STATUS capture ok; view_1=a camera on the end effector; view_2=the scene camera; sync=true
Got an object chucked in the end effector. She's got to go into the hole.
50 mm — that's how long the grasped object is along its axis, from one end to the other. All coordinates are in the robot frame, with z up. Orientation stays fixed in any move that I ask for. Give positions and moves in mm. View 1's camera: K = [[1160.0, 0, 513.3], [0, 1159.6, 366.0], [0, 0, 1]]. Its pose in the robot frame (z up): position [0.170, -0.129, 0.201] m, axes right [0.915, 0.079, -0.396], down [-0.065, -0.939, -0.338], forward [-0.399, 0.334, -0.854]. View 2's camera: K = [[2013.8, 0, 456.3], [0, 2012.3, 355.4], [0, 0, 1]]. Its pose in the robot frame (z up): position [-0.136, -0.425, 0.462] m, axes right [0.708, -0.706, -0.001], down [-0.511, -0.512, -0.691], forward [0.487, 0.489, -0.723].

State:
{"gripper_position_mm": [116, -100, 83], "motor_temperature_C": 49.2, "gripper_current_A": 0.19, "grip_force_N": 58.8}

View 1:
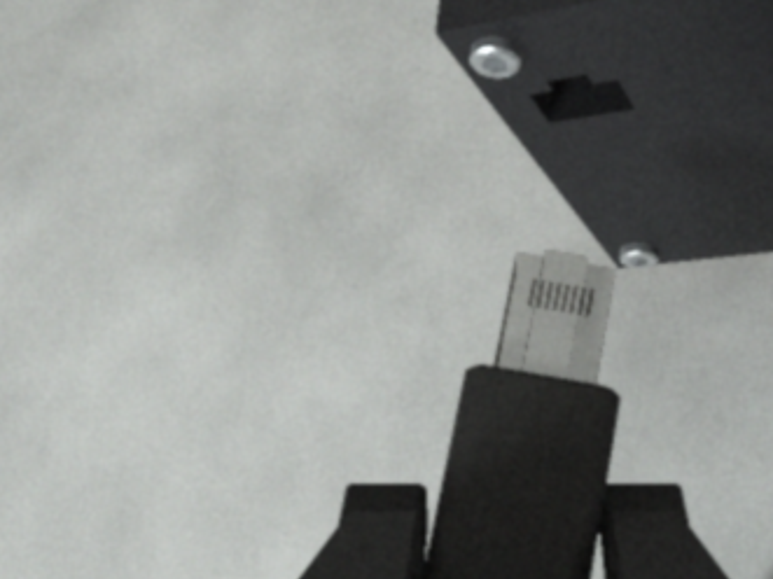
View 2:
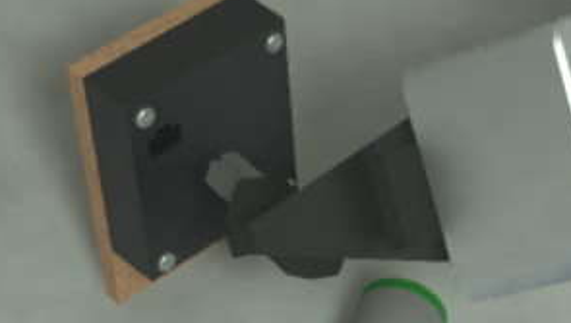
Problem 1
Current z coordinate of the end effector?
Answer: 83
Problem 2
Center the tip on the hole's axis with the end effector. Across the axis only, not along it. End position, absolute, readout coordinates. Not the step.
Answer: [115, -100, 79]
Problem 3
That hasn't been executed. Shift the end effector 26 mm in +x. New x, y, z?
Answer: [142, -100, 83]
